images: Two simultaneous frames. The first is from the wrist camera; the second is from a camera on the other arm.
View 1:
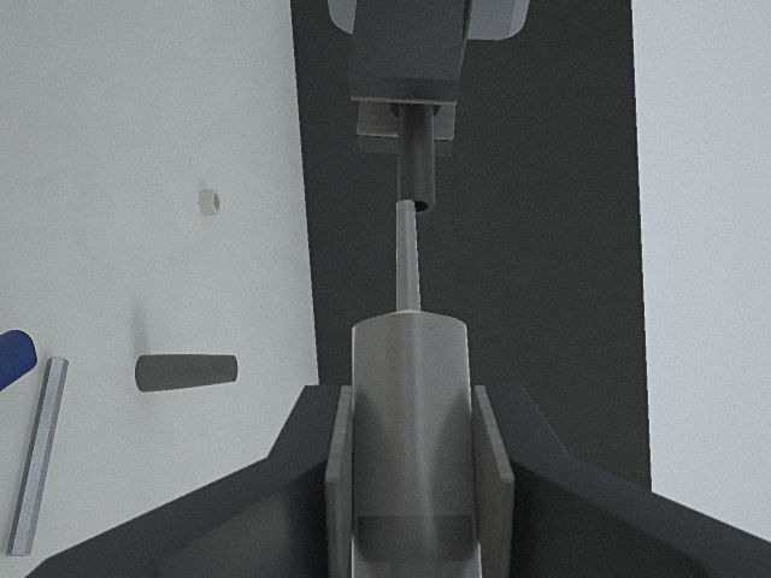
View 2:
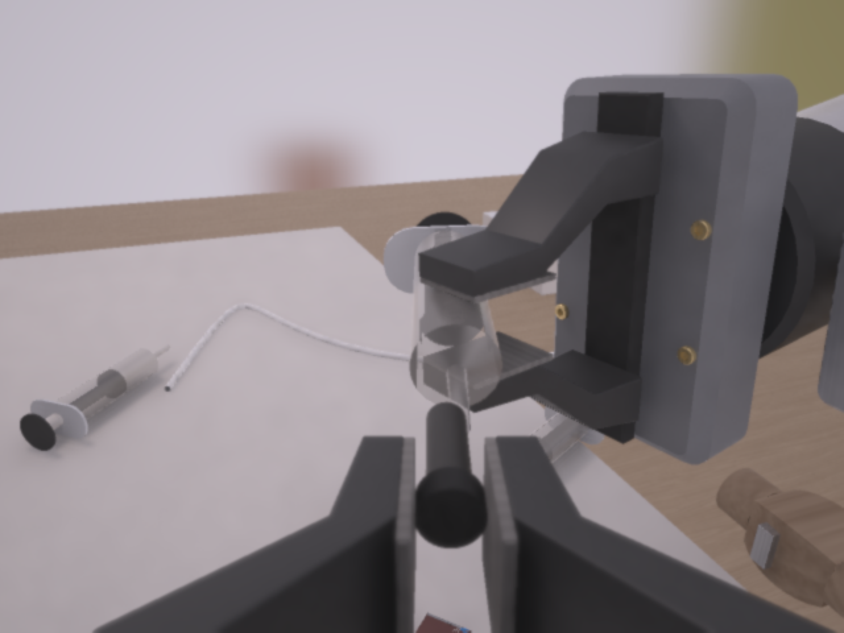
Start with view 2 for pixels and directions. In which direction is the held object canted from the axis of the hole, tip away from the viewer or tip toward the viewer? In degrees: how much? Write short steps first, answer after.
Tip at (461, 427)
50 mm back along its center line: (451, 319)
If it were straight, that would be at (452, 324)
The difference has a component of 4.5 px toward the viewer
At about 3.85 px/mm, that's 4.5 / 3.85 = 1.2 mm
Its tail end leans asin(1.2 / 50) = 1° that way, so its tip points away from the viewer
Answer: away, 1°

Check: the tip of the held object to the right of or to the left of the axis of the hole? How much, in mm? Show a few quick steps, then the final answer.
Tip at (461, 427), hole at (446, 419)
Gap along the axis ≈ 0.9 mm
Pushed straight in, it lands at (461, 430)
Its miss has a component of 14.8 px to the right
Scale that way ≈ 5.81 px/mm
Offset = 14.8 / 5.81 = 2.5 mm
Answer: right, 2.5 mm

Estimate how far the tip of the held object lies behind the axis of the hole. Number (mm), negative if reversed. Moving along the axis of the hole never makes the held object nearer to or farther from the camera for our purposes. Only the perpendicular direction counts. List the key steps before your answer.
View 2: tip at (461, 427), hole at (446, 419)
View 1: tip at (405, 203), hole at (416, 206)
Let g be the gap along the axis, d the offset away from view 2's camera, and s the offset to the right in view 2
s ≈ 2.5 mm
In view 2 it looks -1.5 mm out along the axis: 0.49 g - 0.87 d + 0.02 s = -1.5
In view 1 it looks -0.5 mm out along the axis: 0.89 g - 0.04 d - 0.46 s = -0.5
Solving: g = 0.8 mm, d = 2.2 mm
Answer: 2.2
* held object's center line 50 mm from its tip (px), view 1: (413, 492)
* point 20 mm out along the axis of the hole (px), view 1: (417, 308)
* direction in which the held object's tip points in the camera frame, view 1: [-0.01, -0.94, 0.34]
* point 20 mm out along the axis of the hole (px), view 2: (443, 370)
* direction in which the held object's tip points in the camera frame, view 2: [-0.01, 0.37, -0.93]
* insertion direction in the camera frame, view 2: [-0.02, 0.35, -0.94]
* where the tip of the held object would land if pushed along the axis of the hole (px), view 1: (405, 199)
